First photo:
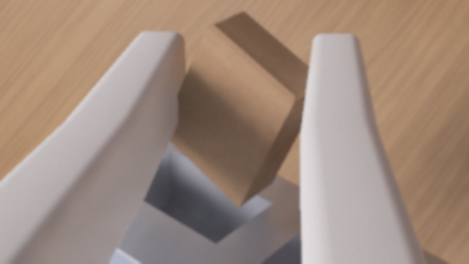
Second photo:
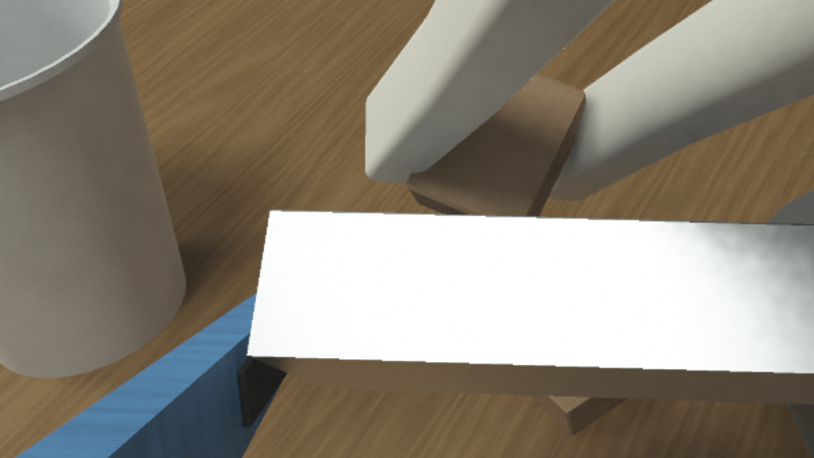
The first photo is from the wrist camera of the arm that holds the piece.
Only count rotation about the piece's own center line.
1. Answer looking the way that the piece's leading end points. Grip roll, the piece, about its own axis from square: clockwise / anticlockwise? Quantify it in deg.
clockwise, 35°
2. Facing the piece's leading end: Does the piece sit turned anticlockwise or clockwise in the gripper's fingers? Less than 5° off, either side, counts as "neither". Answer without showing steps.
anticlockwise
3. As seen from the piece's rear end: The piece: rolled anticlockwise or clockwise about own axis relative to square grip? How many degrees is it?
clockwise, 35°
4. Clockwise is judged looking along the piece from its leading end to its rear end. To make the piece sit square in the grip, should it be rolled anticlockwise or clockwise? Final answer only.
clockwise
